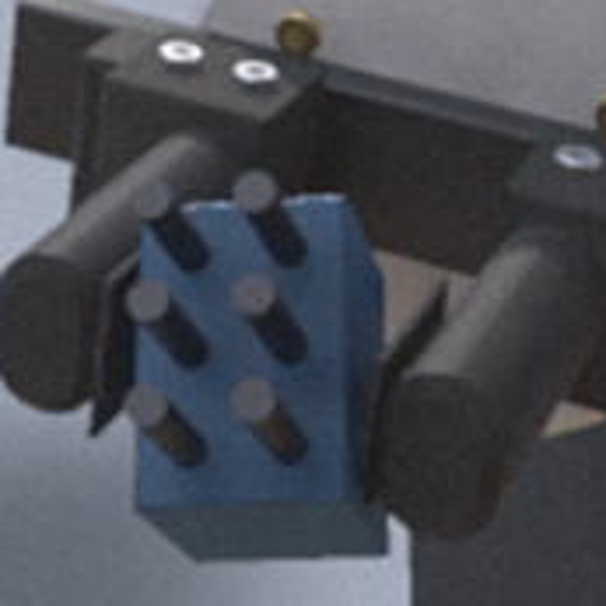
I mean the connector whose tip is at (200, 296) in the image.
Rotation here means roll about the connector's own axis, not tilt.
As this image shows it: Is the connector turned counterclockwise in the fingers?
Yes
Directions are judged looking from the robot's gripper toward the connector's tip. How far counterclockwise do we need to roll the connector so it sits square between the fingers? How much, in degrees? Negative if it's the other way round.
20
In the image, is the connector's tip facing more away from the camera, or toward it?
Toward
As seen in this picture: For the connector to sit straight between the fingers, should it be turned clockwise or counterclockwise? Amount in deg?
Clockwise, 20°
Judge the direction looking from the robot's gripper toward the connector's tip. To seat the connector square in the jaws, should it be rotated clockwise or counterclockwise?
Counterclockwise
